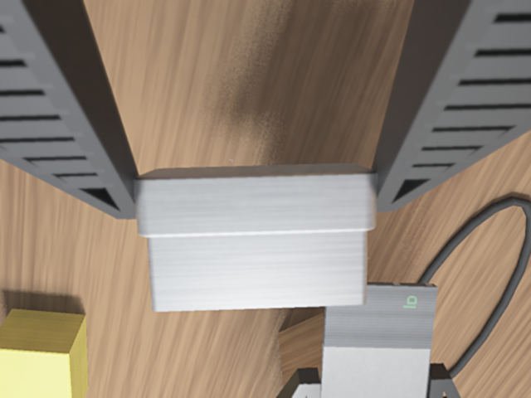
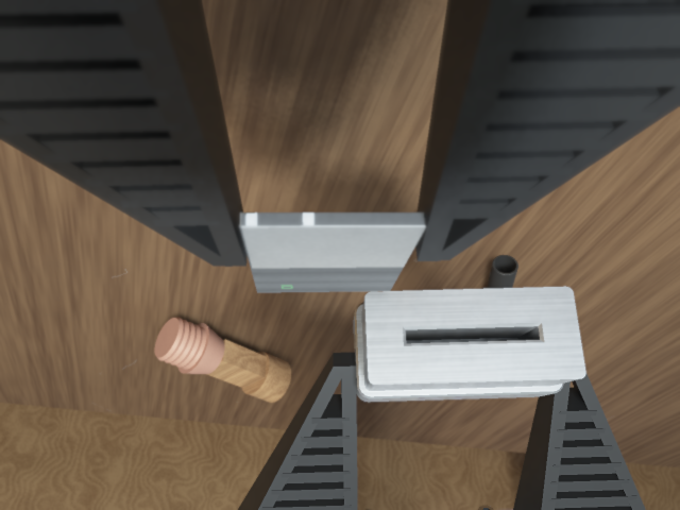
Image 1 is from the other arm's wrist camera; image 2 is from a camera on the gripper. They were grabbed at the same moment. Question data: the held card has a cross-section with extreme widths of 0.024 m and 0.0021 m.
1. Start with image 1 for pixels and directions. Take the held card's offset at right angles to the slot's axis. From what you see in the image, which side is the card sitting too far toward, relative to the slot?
The right
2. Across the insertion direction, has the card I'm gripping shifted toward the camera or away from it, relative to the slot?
It has shifted away from the camera.
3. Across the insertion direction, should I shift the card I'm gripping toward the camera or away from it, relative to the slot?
I should shift it toward the camera.
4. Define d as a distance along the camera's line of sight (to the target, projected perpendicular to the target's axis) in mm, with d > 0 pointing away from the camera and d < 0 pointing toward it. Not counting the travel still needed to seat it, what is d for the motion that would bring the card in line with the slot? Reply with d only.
-12.9
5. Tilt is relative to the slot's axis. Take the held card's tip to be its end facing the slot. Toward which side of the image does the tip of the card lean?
Right
